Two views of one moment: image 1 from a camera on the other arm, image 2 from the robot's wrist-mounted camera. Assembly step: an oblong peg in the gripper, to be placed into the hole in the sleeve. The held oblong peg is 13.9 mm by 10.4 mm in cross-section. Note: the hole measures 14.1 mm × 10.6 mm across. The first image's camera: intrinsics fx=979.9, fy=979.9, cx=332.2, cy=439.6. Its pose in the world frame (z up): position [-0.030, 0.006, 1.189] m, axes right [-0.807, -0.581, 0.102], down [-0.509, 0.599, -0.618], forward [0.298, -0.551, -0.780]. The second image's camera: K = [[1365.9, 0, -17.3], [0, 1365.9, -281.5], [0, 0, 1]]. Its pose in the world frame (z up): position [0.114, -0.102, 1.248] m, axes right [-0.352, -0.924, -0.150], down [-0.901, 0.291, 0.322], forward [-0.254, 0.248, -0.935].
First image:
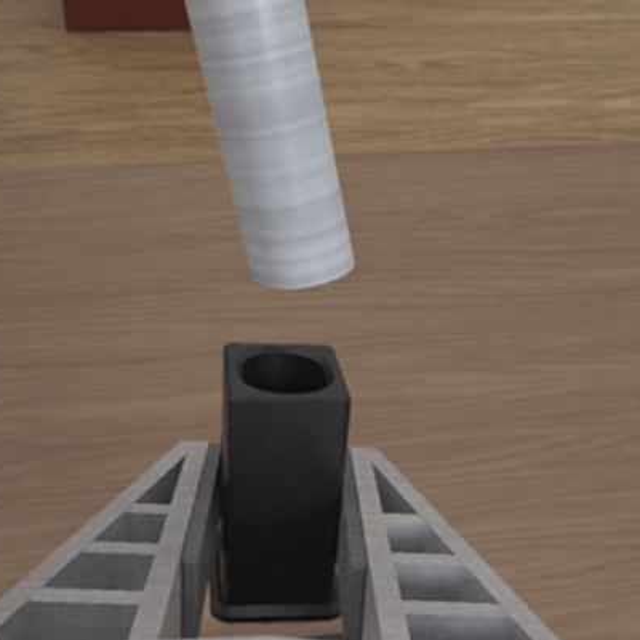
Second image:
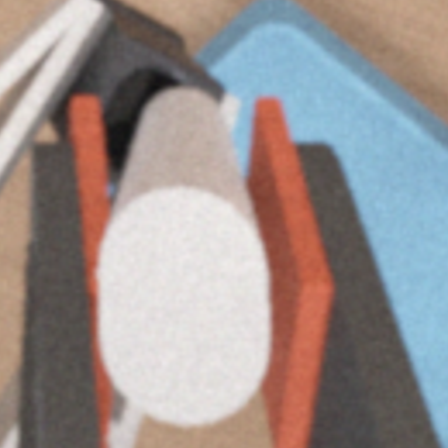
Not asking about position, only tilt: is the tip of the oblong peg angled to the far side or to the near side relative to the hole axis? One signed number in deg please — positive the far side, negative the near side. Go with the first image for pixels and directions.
+1

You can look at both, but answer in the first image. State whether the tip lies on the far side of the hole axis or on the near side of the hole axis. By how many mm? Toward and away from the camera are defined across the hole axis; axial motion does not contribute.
far side, 1.4 mm

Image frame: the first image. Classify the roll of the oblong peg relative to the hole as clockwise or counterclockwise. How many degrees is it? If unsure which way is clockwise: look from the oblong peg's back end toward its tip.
counterclockwise, 29°

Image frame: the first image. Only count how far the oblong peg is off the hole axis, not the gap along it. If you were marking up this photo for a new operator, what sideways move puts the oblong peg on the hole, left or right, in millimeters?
Left, 1.4 mm

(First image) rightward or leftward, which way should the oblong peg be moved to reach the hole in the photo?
leftward
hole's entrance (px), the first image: (284, 369)
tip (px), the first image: (302, 270)
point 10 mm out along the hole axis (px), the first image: (289, 291)
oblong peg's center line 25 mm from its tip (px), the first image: (254, 50)
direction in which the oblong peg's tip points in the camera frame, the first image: [0.19, 0.87, 0.45]
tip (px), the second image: (185, 148)
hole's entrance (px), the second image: (148, 125)
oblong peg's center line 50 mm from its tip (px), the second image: (184, 223)
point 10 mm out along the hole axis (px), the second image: (165, 146)
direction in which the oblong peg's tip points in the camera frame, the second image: [0.15, 0.18, 0.97]
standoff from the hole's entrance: 12.3 mm
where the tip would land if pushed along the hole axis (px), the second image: (163, 122)
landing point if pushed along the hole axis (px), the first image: (296, 365)

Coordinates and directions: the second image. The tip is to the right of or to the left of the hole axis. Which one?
right

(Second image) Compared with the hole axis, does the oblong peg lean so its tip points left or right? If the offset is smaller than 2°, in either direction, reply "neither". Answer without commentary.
right

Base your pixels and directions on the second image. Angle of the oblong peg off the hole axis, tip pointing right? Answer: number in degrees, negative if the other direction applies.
+13
